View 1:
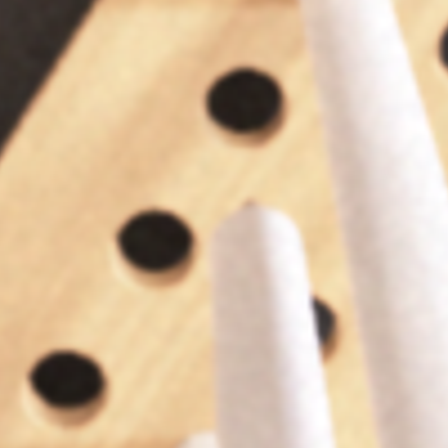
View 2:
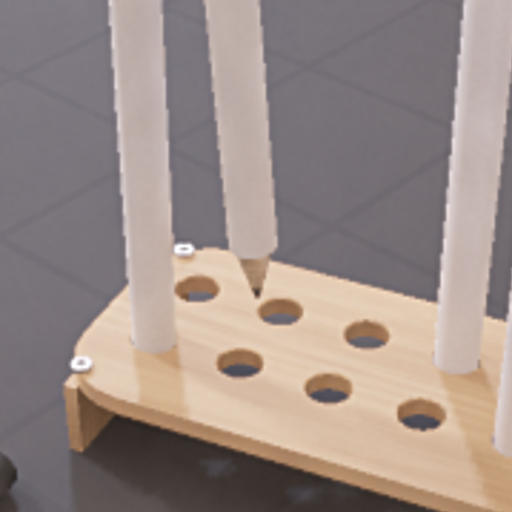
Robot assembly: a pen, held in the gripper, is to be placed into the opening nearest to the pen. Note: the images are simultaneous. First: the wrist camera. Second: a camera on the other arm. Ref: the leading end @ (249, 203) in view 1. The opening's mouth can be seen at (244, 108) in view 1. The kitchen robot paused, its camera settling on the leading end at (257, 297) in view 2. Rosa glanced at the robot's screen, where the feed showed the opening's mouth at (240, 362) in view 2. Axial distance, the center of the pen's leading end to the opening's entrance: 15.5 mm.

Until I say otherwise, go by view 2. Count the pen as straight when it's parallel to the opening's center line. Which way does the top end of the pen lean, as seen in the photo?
Left
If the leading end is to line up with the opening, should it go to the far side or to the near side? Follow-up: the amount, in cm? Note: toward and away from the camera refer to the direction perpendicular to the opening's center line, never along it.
near side, 0.04 cm
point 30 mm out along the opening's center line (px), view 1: (254, 237)
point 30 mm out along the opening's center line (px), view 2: (238, 235)
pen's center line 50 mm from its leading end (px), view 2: (237, 61)
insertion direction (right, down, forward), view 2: [0.01, 0.72, 0.69]
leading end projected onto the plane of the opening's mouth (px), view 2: (258, 361)
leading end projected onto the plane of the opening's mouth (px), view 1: (244, 139)
